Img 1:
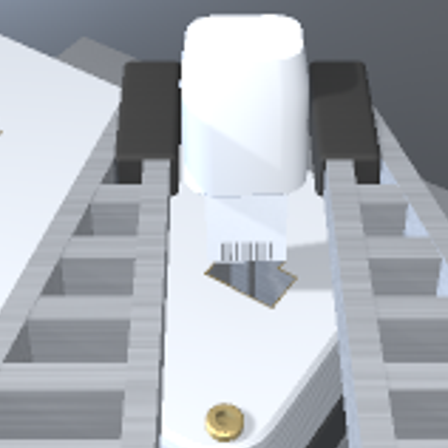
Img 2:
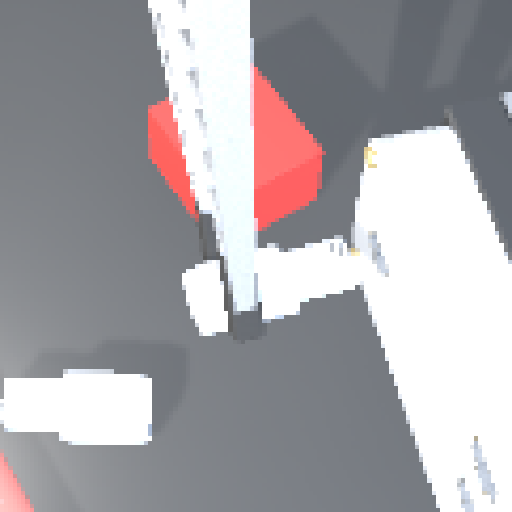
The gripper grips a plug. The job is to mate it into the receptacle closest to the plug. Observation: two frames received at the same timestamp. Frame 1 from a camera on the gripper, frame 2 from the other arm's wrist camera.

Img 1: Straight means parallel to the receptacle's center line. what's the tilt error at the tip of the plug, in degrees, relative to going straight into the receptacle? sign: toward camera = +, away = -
+3°

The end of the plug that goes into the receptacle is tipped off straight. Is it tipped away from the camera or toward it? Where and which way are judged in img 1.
toward

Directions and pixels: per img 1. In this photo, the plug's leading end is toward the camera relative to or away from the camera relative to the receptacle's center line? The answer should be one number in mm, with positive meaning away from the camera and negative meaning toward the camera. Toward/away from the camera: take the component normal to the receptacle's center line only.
-0.7

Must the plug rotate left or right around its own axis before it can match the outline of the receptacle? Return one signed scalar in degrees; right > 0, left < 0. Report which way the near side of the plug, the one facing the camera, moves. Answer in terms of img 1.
-34

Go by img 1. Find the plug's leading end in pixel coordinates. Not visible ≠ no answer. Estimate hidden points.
(246, 247)

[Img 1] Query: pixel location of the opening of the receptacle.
(250, 275)

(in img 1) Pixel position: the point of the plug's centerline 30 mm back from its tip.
(244, 84)

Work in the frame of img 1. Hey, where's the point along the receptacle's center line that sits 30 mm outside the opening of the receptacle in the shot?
(253, 128)

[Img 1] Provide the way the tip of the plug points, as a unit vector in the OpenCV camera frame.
[0.02, 0.84, 0.55]

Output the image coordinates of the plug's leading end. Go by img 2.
(350, 260)

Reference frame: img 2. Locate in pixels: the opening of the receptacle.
(379, 255)

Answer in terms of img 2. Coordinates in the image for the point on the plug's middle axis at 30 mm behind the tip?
(224, 294)

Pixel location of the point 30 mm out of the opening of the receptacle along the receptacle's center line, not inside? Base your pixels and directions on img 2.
(252, 281)

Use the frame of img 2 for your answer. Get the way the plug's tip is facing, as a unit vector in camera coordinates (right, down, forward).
[0.96, -0.25, 0.11]

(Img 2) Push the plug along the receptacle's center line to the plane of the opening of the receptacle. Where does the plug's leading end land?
(380, 254)

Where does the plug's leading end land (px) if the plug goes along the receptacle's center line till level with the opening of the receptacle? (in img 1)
(246, 279)
